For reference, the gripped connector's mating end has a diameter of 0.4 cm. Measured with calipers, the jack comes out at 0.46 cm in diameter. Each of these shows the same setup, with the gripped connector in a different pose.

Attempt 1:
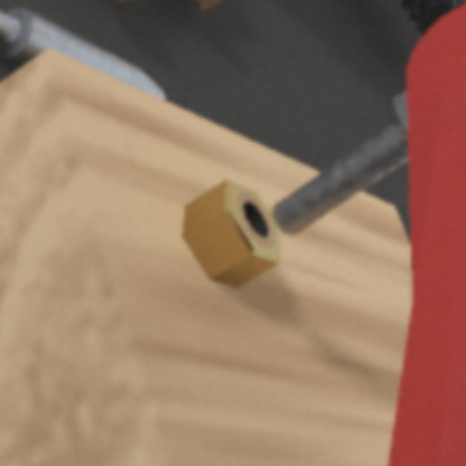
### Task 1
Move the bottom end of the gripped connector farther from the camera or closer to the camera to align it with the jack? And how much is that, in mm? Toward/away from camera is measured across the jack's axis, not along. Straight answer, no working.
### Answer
farther, 3.0 mm
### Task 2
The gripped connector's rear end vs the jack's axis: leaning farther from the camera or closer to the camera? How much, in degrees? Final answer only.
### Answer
farther, 3°
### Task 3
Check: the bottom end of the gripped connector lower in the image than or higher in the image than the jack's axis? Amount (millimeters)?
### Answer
lower, 1.7 mm
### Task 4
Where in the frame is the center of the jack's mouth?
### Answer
(255, 219)
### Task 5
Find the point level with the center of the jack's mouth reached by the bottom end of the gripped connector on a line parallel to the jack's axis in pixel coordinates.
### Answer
(254, 238)
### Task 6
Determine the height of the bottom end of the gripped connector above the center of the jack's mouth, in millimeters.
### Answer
3.6 mm

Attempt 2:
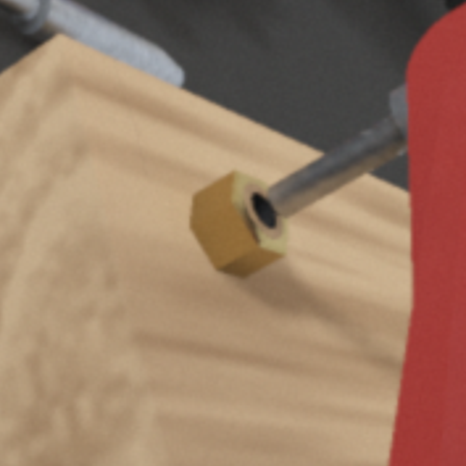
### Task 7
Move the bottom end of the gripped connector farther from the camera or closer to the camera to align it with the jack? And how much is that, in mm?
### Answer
0.0 mm
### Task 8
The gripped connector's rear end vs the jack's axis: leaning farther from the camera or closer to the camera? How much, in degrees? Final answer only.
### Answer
0°
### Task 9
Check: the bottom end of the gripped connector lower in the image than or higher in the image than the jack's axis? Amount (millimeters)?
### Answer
0.0 mm
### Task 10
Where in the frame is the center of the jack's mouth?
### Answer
(263, 210)
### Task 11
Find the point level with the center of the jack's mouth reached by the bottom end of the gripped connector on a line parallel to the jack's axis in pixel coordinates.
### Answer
(263, 210)
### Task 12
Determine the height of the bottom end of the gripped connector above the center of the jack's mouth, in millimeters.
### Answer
1.6 mm

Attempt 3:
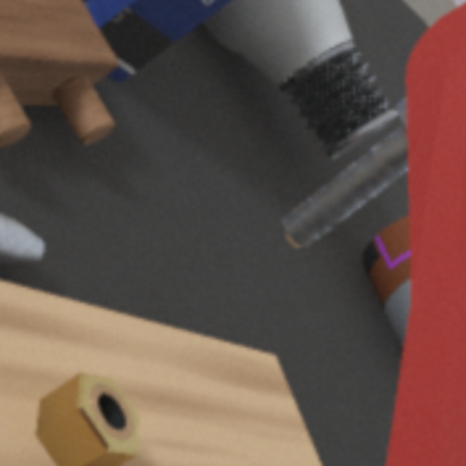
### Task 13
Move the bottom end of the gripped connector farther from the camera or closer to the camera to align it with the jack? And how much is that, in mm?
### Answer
closer, 4.9 mm
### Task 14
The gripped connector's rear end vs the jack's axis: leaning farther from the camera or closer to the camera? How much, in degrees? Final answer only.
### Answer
0°
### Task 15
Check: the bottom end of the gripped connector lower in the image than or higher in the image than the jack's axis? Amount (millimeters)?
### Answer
higher, 5.2 mm
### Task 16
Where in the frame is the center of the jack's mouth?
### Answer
(111, 411)
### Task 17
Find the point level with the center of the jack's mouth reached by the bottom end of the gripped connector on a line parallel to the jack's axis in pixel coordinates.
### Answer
(104, 359)
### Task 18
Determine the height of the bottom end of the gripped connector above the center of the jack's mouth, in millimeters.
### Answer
26.4 mm

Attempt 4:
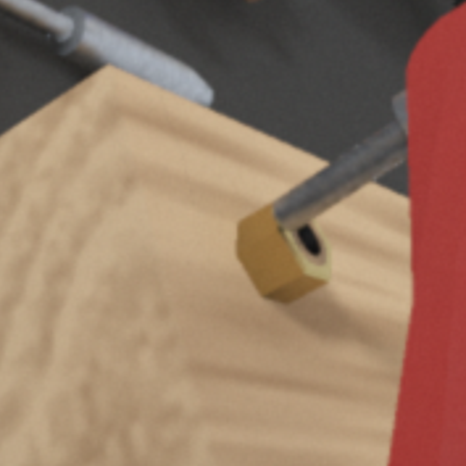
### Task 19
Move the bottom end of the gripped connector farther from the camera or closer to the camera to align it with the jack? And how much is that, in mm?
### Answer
farther, 4.5 mm
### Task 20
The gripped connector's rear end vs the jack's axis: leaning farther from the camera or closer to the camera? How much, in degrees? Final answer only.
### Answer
farther, 3°
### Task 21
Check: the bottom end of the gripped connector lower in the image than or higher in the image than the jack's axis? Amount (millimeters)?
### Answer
higher, 3.3 mm
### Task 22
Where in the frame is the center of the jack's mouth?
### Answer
(308, 238)
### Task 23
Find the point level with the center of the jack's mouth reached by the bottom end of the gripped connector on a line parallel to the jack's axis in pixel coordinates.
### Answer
(278, 219)
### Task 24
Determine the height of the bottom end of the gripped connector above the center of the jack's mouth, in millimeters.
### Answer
0.3 mm

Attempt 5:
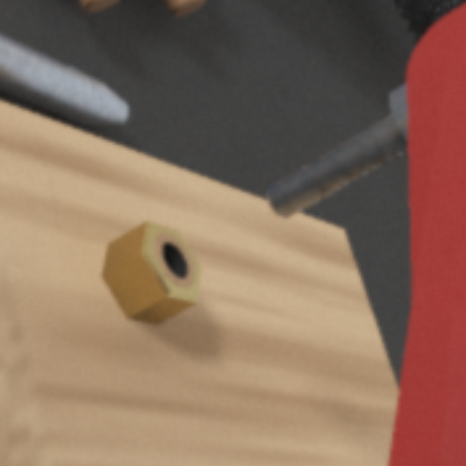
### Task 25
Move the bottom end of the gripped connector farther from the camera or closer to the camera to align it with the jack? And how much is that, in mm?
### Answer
closer, 0.1 mm
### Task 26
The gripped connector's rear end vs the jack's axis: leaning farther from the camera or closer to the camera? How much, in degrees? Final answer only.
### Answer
0°
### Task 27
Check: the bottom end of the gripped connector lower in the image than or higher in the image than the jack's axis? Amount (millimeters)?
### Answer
lower, 0.1 mm
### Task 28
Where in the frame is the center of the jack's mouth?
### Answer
(174, 260)
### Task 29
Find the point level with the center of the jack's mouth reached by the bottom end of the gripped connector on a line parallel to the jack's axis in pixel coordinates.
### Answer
(175, 261)
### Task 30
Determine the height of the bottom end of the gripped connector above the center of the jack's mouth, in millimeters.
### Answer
14.2 mm

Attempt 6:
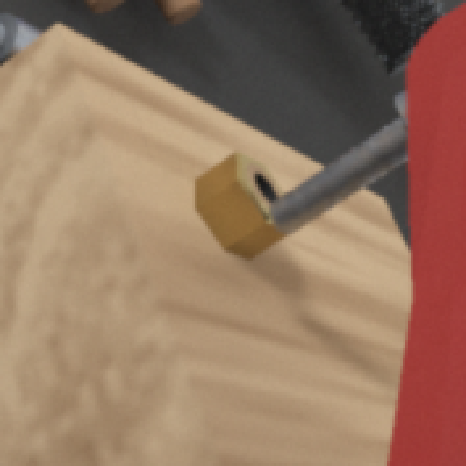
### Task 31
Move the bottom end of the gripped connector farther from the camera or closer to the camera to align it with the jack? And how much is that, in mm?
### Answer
farther, 6.2 mm
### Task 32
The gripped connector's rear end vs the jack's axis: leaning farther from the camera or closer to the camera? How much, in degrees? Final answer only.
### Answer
farther, 3°
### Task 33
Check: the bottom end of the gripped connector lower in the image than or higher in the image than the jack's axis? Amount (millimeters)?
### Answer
lower, 3.4 mm
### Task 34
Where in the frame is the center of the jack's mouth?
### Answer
(266, 190)
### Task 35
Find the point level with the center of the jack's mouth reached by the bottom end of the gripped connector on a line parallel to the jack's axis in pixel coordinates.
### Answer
(268, 227)
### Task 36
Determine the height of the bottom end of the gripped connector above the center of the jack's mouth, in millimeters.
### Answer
1.0 mm

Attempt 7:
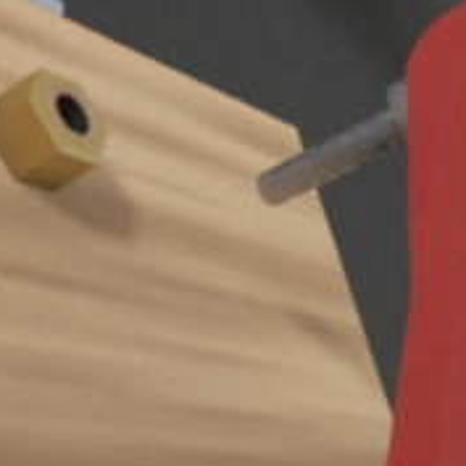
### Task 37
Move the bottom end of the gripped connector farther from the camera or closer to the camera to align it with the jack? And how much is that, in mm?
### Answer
closer, 17.5 mm
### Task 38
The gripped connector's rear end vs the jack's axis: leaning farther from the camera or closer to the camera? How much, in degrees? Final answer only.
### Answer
farther, 2°
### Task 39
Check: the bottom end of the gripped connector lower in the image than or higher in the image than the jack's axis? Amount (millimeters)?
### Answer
lower, 16.9 mm
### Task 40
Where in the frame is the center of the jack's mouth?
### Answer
(72, 114)
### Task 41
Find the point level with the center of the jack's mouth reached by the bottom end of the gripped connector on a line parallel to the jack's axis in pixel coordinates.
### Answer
(230, 211)
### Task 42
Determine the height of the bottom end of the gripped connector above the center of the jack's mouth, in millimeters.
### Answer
4.6 mm

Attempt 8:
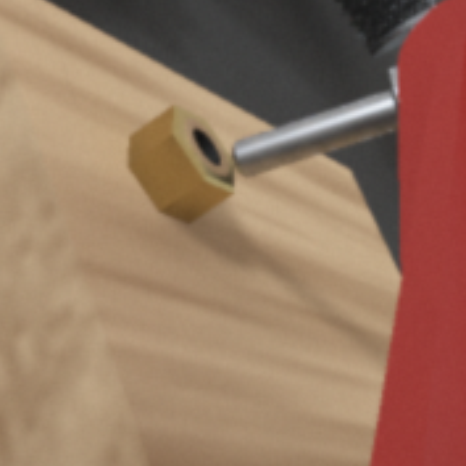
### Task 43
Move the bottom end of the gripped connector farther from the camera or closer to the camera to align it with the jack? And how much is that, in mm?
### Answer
closer, 2.5 mm
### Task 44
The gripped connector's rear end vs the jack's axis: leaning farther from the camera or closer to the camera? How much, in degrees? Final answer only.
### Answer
farther, 8°
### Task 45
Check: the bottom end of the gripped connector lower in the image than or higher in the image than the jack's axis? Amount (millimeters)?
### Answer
lower, 2.9 mm
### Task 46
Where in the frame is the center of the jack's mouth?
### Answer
(206, 147)
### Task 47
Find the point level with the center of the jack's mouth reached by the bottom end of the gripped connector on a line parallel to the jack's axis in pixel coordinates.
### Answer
(230, 165)
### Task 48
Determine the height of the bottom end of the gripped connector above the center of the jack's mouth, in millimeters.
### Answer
0.8 mm
